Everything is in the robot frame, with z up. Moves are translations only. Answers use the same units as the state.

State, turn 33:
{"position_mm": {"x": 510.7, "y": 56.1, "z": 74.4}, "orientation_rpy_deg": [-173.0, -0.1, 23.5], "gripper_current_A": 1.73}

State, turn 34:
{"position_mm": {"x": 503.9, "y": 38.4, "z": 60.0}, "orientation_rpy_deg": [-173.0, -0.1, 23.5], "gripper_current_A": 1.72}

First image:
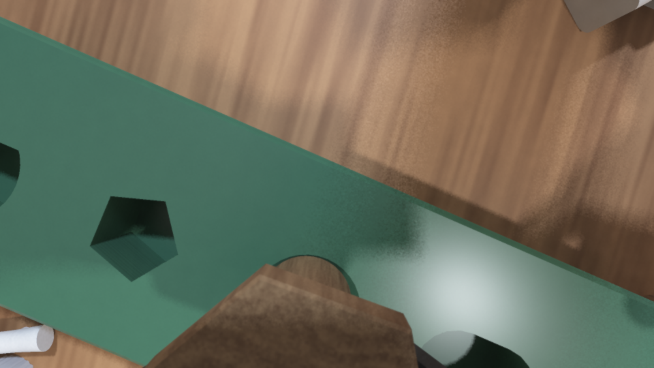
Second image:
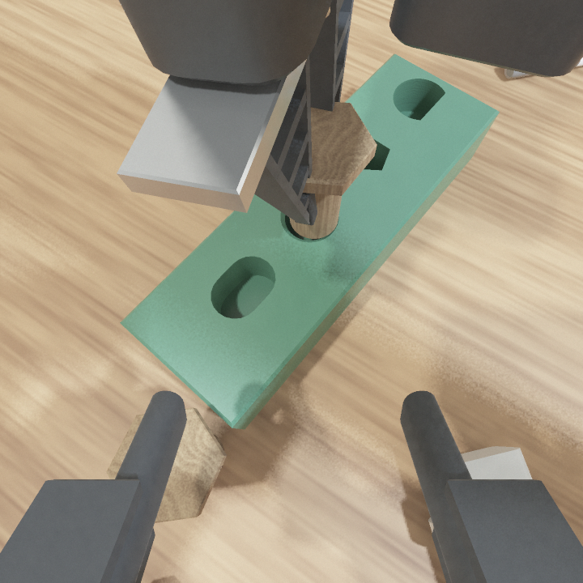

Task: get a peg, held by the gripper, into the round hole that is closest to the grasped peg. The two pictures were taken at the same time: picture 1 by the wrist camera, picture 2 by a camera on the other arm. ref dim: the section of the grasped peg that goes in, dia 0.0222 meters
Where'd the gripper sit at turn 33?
{"x": 510.7, "y": 56.1, "z": 74.4}
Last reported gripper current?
1.72 A
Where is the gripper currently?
{"x": 503.9, "y": 38.4, "z": 60.0}
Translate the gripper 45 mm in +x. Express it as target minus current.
{"x": 45.0, "y": 0.0, "z": 0.0}
